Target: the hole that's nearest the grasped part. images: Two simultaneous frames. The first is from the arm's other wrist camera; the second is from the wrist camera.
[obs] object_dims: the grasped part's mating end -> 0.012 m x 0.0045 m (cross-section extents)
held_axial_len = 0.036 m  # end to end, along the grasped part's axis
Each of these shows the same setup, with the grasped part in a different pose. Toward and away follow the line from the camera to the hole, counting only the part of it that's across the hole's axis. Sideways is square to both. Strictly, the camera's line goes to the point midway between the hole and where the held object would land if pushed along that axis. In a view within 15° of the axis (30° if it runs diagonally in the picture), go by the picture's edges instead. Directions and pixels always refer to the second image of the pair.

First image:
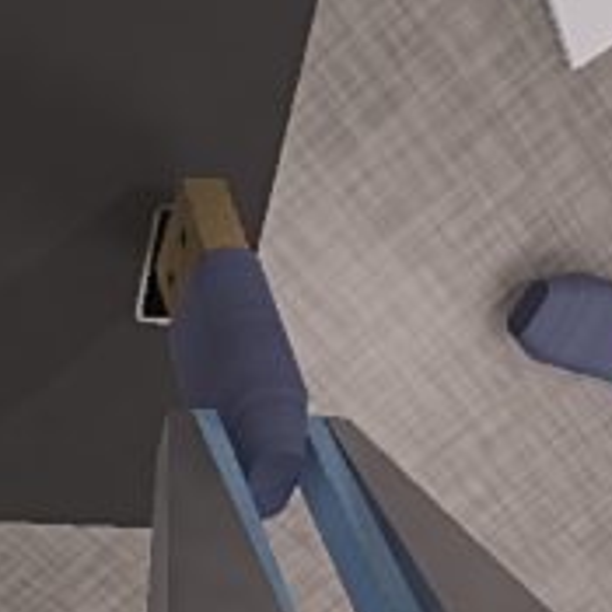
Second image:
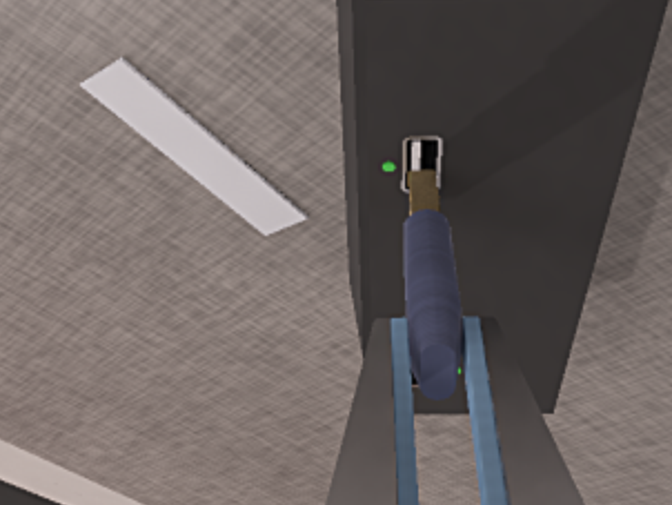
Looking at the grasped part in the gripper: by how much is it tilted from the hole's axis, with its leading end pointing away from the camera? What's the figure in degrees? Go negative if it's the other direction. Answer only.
17

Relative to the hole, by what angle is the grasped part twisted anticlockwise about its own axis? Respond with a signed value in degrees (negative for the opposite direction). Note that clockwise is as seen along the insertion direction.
1

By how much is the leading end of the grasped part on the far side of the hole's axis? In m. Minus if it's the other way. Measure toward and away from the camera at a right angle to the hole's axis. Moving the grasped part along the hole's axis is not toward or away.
0.0058

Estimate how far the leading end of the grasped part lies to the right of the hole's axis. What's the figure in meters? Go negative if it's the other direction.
-0.0003
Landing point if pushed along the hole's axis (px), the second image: (421, 187)

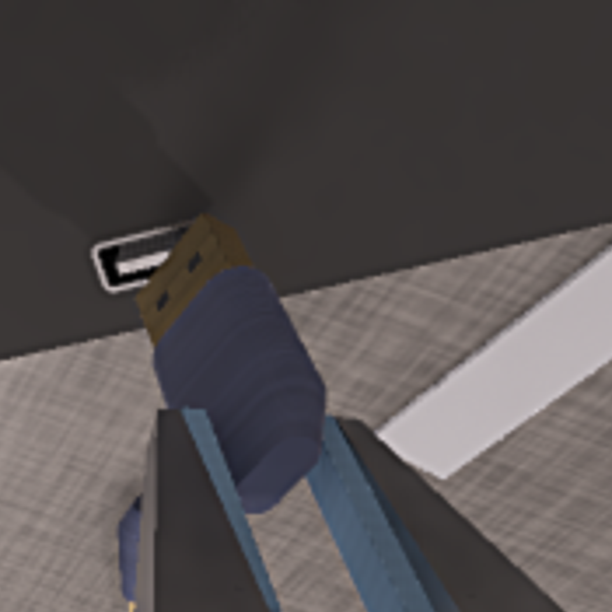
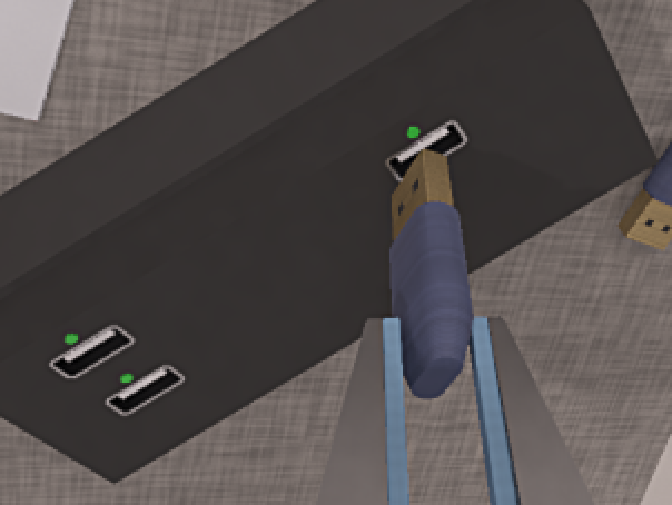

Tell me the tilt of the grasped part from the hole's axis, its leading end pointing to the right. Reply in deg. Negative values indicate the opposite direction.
14

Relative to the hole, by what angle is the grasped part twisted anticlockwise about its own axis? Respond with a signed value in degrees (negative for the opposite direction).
37

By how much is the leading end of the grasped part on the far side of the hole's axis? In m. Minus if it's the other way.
0.0006

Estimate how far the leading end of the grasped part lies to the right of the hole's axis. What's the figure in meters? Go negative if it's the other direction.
-0.0030
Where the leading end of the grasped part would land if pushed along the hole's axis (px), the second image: (411, 161)
